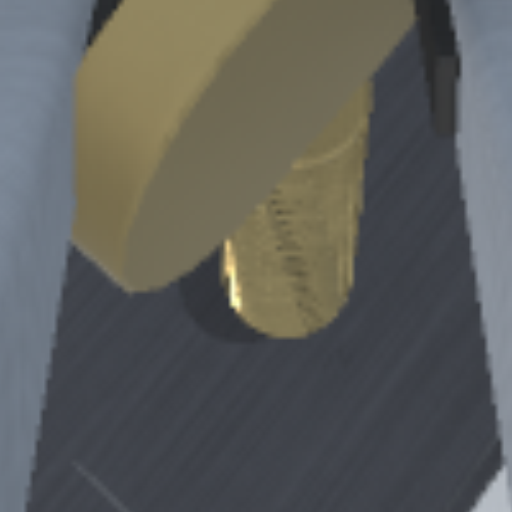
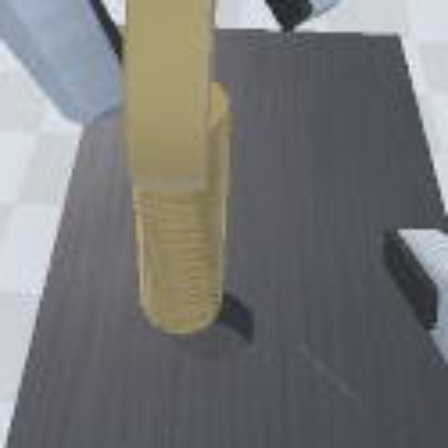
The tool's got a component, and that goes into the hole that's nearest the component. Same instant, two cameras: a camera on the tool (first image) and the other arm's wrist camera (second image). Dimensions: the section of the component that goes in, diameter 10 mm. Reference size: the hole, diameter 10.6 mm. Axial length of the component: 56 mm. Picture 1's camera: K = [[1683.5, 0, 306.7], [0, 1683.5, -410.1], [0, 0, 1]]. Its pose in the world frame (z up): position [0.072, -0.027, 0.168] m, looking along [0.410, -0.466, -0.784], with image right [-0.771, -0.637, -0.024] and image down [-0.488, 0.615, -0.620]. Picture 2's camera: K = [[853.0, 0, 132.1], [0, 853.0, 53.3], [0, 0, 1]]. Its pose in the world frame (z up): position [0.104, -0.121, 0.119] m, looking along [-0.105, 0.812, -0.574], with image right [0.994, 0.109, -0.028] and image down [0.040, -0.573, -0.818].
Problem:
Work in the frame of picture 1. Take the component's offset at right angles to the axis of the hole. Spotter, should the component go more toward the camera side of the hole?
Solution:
No

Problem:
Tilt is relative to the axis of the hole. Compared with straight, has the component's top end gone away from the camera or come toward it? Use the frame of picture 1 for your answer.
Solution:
Away

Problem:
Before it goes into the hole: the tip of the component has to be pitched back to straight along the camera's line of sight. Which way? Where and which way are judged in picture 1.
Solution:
Away from the lens
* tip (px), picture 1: x=287, y=273
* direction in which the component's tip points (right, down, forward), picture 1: [-0.02, 0.66, 0.75]
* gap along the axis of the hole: 5.4 mm
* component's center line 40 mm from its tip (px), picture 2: x=180, y=40
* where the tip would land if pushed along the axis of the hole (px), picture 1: x=290, y=294
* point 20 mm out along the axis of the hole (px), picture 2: x=217, y=210
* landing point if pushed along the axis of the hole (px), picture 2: x=180, y=329
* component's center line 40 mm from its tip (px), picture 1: x=294, y=35
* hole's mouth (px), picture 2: x=212, y=324
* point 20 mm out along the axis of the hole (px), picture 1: x=228, y=187
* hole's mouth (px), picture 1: x=243, y=273
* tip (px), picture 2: x=181, y=300

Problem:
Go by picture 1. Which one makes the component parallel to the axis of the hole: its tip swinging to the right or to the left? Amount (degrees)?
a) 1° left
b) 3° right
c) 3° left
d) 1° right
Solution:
b

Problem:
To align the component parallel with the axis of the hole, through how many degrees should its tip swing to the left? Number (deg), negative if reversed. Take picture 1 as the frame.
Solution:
-3

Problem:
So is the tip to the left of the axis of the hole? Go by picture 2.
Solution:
yes

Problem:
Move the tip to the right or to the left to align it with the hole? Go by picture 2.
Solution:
right
